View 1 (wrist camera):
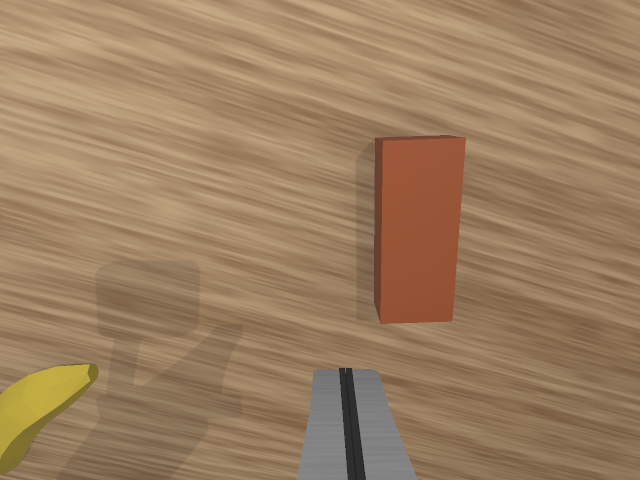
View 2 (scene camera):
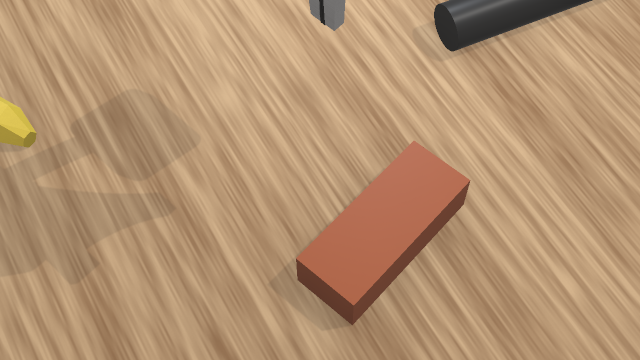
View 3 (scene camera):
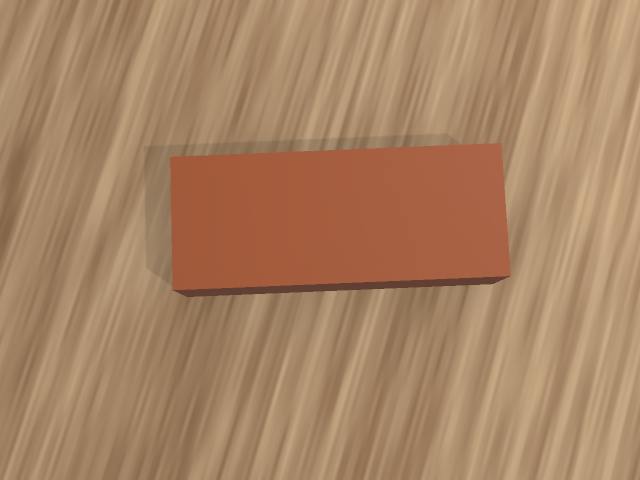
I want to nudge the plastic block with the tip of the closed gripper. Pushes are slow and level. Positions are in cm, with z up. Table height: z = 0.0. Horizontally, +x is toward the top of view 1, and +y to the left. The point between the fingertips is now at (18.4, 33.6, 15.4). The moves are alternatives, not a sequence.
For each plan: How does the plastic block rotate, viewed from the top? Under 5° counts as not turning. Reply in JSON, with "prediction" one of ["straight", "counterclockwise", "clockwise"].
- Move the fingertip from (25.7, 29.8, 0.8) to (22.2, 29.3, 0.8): {"prediction": "straight"}
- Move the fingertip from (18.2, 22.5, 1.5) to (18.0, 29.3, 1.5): {"prediction": "straight"}
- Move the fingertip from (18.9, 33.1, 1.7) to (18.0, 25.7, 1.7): {"prediction": "clockwise"}
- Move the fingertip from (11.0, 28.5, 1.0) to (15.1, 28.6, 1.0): {"prediction": "straight"}
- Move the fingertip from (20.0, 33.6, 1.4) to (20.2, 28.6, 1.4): {"prediction": "clockwise"}
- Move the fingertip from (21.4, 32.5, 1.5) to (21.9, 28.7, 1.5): {"prediction": "clockwise"}
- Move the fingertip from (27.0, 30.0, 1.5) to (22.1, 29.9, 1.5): {"prediction": "straight"}
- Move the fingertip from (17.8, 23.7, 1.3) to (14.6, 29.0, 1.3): {"prediction": "clockwise"}
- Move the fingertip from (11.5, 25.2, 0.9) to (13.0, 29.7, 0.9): {"prediction": "clockwise"}
